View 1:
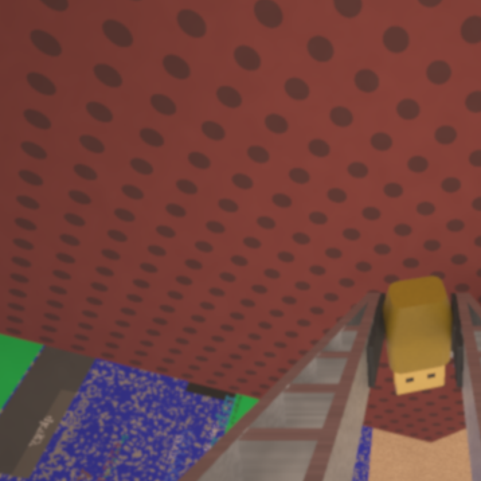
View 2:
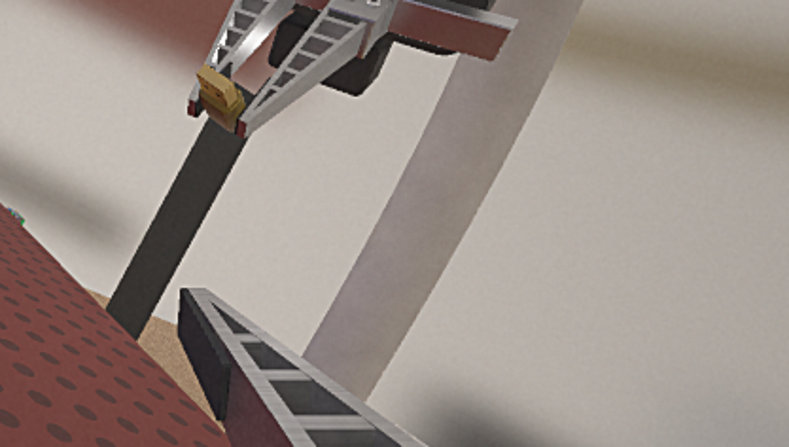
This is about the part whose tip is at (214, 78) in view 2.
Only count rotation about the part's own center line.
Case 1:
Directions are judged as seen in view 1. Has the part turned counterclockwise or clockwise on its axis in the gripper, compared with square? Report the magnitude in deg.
Counterclockwise, 13 degrees
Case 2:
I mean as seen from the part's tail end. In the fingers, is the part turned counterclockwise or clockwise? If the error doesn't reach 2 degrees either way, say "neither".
Counterclockwise
